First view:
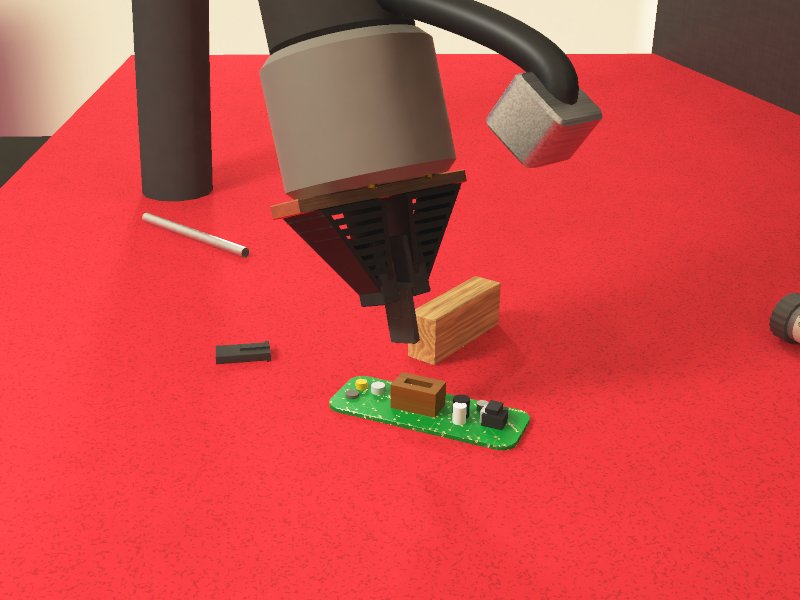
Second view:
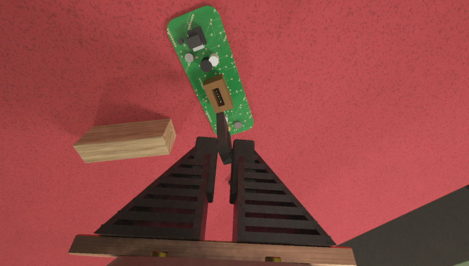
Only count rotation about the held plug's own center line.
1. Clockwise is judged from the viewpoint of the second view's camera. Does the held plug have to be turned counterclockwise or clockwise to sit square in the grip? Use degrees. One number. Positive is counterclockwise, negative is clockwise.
-17
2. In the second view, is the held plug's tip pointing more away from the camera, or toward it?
away
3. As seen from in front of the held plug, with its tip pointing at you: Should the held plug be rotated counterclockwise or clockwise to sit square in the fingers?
counterclockwise
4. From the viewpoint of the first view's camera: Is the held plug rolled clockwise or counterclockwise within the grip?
counterclockwise
